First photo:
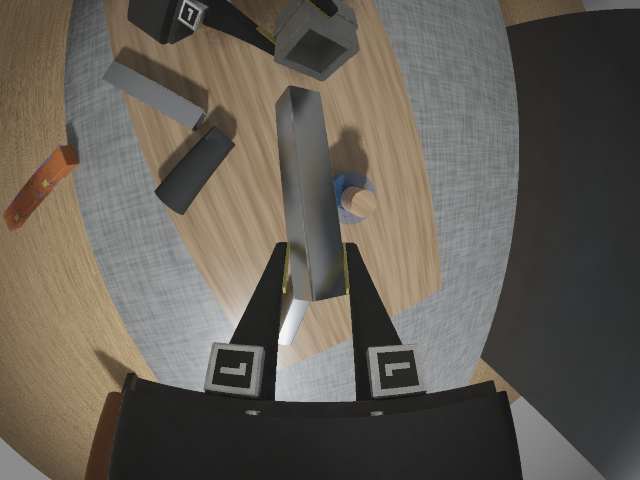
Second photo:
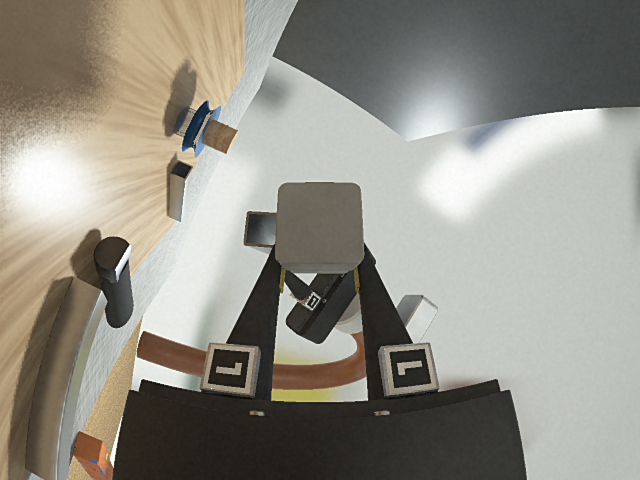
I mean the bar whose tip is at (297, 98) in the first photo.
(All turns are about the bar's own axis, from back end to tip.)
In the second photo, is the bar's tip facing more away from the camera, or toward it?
Toward

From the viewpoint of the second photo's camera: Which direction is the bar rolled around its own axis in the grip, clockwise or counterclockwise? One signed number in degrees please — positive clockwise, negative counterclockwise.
-30.6
